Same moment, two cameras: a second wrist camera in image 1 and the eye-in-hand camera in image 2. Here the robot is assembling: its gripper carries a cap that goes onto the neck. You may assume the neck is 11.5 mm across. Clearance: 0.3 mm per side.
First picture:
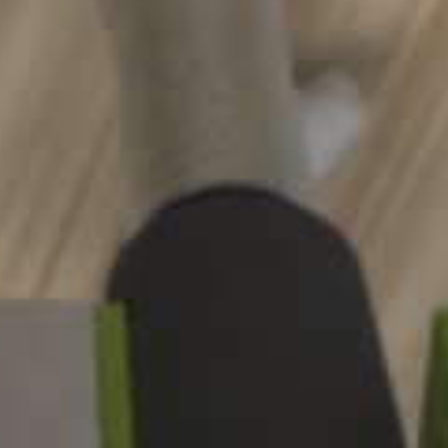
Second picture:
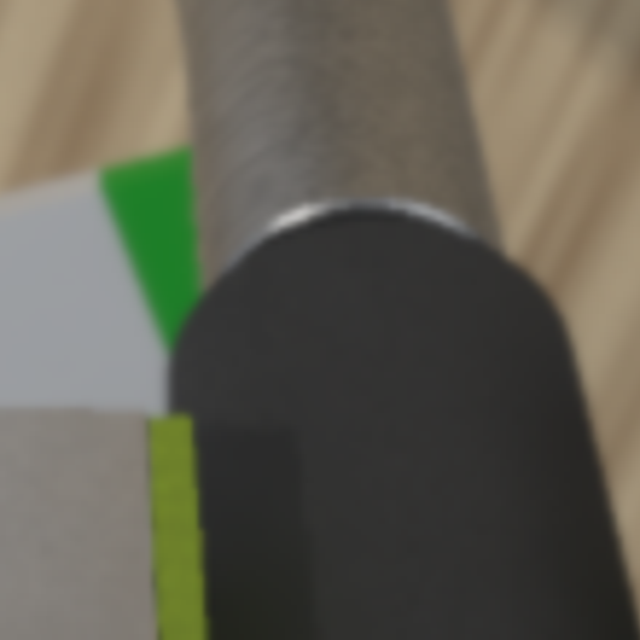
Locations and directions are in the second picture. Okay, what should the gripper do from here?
It's lined up and straight, so guide it straight on.
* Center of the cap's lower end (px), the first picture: [234, 294]
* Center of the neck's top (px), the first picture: [230, 262]
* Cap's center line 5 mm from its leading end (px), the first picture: [245, 366]
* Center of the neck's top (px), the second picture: [361, 326]
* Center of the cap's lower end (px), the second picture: [369, 377]
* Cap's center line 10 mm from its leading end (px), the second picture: [404, 612]
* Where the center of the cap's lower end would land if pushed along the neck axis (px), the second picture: [362, 326]
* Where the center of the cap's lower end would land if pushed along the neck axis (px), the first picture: [229, 262]
